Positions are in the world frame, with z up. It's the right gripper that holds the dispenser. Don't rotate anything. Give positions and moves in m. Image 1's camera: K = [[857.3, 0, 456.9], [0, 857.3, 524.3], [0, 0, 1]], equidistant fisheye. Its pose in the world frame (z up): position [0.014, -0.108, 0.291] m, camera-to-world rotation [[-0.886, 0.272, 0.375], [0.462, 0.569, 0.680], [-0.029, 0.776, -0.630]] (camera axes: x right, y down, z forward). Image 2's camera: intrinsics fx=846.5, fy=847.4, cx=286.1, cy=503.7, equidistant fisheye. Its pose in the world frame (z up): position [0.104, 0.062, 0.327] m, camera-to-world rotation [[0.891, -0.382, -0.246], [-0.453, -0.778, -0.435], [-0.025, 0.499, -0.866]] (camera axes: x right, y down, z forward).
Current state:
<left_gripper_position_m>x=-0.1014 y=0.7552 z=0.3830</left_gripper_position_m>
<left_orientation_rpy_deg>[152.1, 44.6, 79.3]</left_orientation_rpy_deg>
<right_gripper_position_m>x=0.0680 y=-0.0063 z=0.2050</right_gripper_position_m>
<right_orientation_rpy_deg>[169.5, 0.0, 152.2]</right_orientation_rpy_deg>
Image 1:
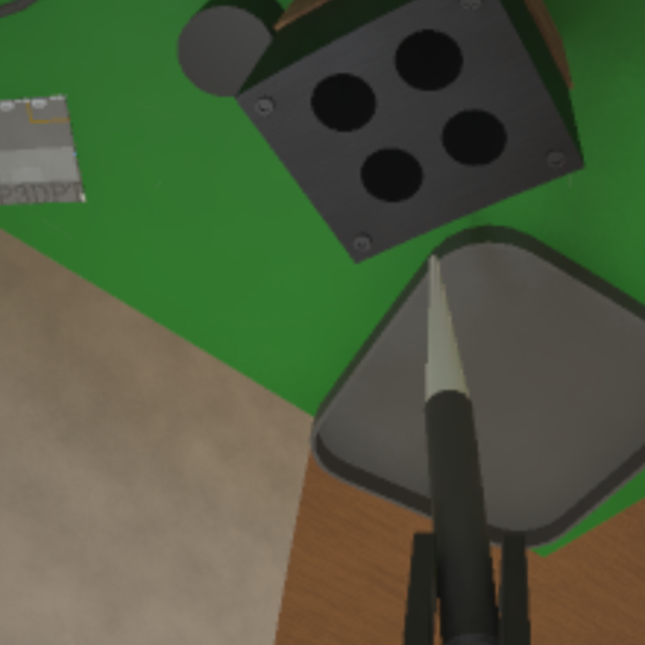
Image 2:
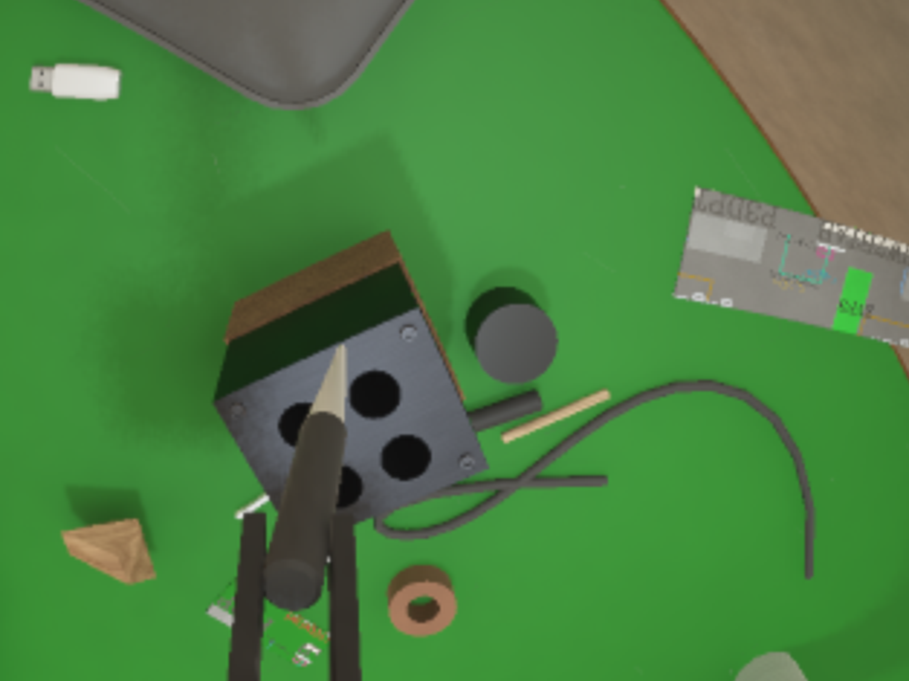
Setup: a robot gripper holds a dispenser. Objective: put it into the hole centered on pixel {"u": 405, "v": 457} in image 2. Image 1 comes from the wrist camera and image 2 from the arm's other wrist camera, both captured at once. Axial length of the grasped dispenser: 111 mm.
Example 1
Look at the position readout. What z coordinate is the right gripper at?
0.2050 m

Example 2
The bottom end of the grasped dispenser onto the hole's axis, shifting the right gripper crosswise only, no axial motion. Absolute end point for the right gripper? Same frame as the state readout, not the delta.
x=0.0690 y=-0.0496 z=0.2050
